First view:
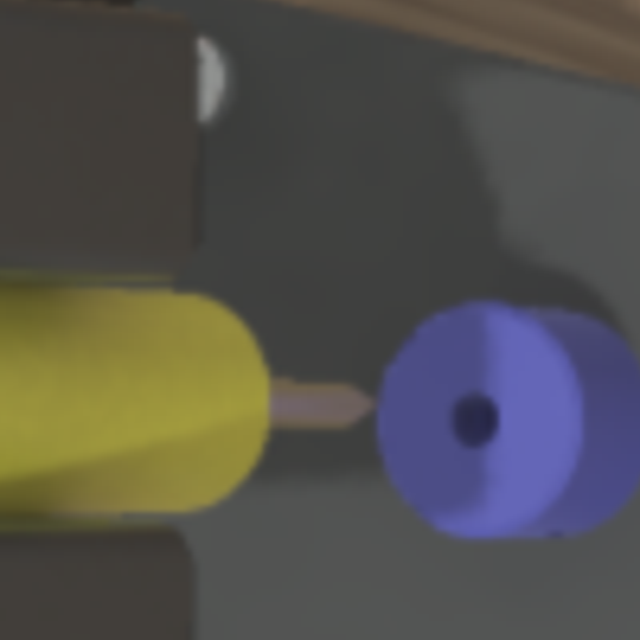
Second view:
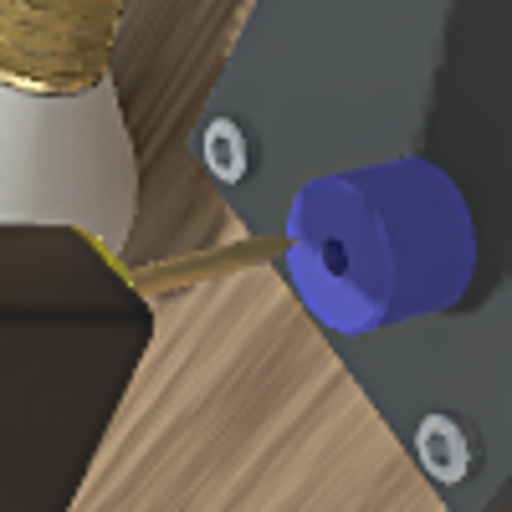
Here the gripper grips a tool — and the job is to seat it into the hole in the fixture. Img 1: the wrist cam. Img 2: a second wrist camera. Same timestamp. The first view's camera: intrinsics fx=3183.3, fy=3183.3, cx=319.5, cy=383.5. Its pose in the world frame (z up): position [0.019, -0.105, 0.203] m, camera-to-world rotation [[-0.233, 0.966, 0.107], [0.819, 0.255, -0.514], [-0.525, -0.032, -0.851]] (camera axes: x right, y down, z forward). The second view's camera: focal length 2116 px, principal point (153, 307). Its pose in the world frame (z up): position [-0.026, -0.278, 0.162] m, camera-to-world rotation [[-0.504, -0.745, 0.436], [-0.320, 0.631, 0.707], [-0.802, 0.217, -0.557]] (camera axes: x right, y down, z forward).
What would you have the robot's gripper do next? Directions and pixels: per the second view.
Shift the tool 2 mm down in the image and 2 mm away from the camera. Then guide it straight in.
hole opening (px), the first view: (474, 419)
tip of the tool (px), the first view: (373, 405)
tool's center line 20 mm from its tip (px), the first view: (143, 401)
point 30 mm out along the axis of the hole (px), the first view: (119, 403)
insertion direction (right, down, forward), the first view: [0.52, 0.03, 0.85]
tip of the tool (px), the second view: (298, 240)
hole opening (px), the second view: (334, 257)
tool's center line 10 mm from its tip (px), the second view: (179, 272)
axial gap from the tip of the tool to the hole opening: 5 mm
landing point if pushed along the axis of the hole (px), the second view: (349, 227)
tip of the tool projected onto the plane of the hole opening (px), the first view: (421, 407)

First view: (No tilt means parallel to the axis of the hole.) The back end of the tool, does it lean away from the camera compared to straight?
No
